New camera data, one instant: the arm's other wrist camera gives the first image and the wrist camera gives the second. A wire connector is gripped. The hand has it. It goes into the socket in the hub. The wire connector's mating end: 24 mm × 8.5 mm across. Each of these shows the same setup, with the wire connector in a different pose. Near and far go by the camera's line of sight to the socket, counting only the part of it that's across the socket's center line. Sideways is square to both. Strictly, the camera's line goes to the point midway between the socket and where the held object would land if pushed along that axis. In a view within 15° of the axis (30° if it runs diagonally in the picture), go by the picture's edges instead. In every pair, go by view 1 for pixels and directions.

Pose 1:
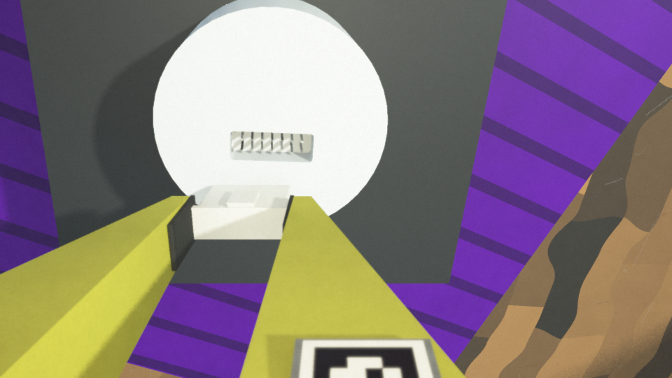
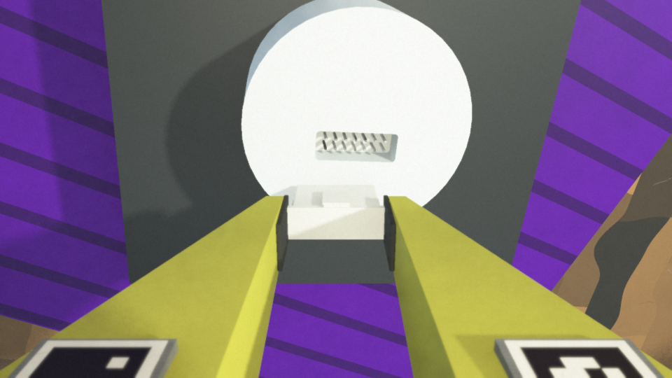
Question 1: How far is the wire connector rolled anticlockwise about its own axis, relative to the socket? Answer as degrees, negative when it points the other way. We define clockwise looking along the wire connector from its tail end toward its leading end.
4

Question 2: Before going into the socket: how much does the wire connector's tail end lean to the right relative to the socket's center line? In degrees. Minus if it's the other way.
-7

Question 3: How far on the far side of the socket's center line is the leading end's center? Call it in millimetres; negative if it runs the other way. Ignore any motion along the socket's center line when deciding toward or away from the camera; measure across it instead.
15.1

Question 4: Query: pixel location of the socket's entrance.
(272, 147)

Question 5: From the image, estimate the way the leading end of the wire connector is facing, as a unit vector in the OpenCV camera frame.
[0.00, -0.32, 0.95]

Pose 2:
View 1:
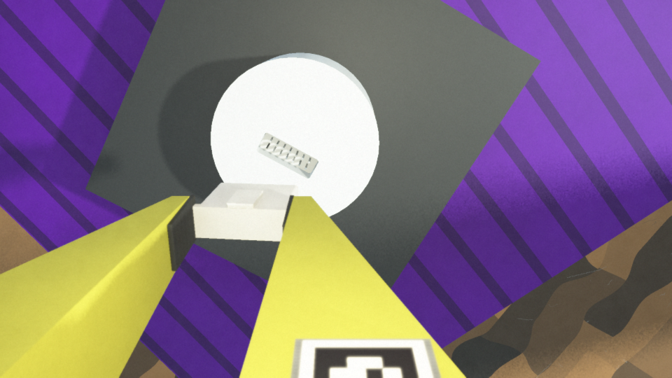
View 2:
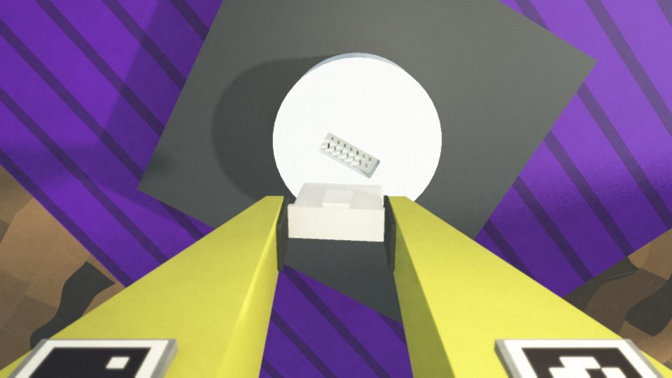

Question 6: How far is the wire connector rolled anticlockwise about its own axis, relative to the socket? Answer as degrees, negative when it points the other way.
29

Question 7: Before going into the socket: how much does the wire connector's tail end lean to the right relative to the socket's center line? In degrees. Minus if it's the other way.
-3

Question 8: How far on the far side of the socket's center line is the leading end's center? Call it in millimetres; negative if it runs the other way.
-0.8

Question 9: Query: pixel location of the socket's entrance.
(287, 155)

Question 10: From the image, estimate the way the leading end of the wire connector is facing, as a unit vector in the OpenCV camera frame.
[0.10, -0.34, 0.94]

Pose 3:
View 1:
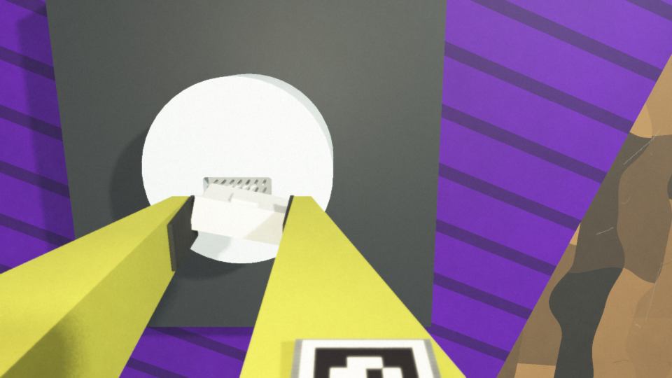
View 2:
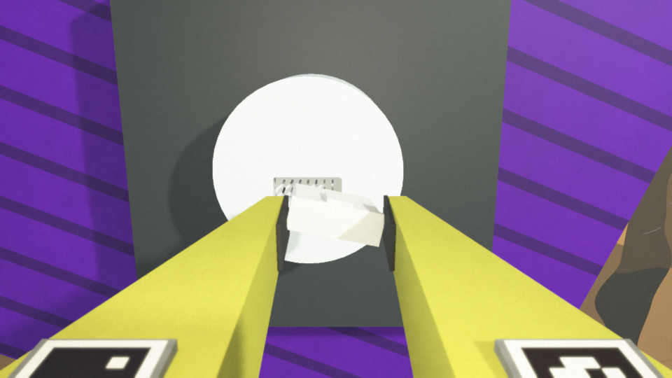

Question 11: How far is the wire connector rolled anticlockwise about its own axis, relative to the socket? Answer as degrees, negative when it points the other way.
-13

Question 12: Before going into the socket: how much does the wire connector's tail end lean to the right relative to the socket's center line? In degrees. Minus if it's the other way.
5

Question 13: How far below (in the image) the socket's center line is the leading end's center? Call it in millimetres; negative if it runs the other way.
-2.9

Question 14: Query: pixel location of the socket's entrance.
(237, 189)

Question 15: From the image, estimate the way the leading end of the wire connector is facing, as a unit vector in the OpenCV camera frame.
[-0.08, -0.20, 0.98]

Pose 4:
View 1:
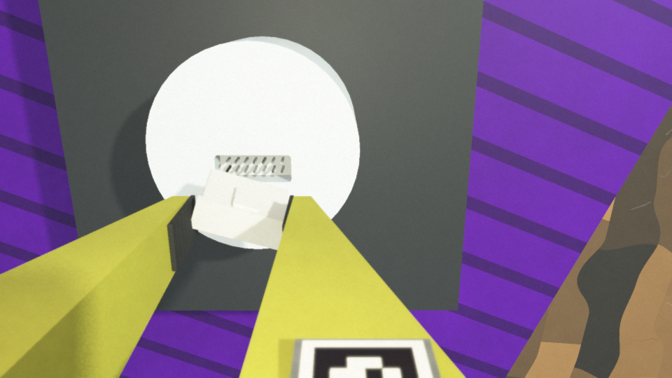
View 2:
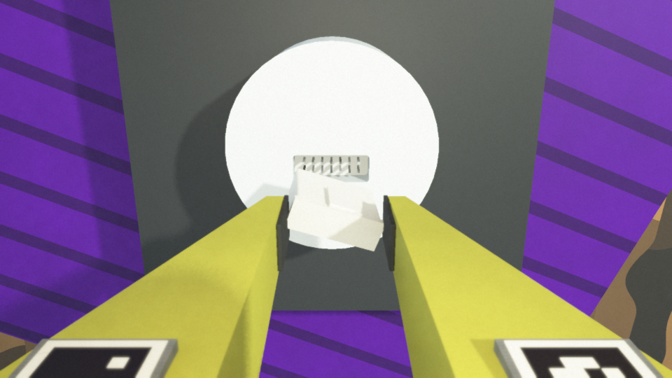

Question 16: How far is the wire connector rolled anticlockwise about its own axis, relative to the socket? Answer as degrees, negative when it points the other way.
-19

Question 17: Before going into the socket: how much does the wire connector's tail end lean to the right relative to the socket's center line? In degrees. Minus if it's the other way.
7

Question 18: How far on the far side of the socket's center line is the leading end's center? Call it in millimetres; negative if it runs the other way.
2.7

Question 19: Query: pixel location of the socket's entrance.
(253, 168)

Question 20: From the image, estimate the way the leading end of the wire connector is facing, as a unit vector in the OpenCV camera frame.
[-0.07, -0.44, 0.89]

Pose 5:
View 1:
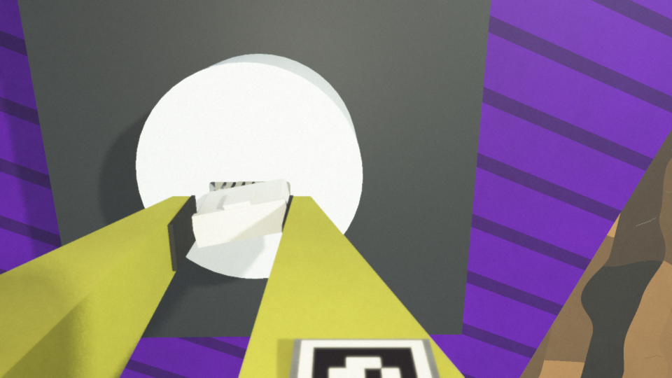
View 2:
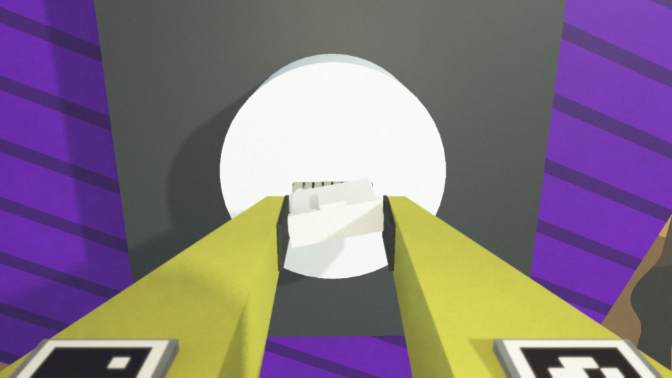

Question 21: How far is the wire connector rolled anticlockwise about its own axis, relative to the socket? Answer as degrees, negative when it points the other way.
10

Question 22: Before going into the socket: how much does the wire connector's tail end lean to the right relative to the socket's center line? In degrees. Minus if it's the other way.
2

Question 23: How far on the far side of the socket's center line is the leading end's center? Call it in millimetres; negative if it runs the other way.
0.0

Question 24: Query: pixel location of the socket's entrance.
(250, 195)

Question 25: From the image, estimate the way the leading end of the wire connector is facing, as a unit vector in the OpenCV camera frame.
[-0.05, -0.32, 0.95]
